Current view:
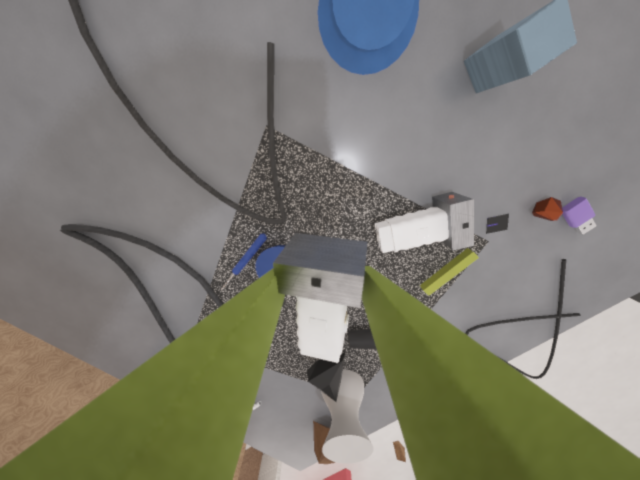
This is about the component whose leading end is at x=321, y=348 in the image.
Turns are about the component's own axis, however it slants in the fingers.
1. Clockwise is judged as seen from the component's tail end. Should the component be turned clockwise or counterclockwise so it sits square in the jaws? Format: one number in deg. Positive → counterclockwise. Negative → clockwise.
+13
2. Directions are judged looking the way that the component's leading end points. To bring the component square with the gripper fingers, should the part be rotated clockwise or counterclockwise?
Counterclockwise
